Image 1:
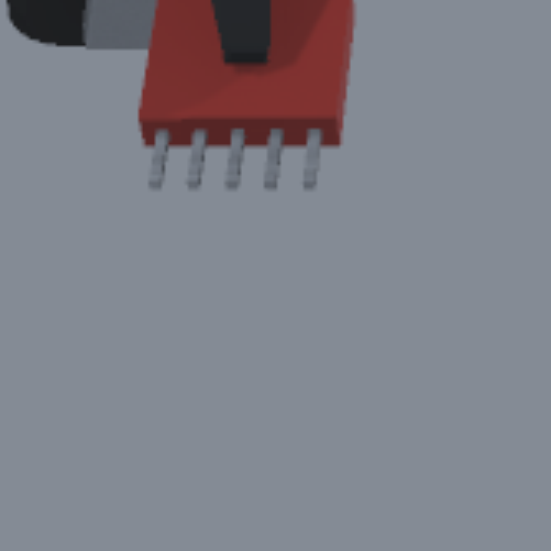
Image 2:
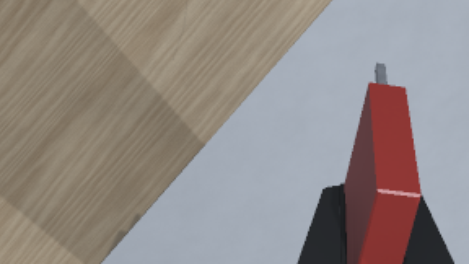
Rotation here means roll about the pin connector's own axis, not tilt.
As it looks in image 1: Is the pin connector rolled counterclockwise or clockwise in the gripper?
Counterclockwise
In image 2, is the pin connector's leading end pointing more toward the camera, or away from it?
Away
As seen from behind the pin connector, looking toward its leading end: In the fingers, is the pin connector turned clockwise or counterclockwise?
Clockwise
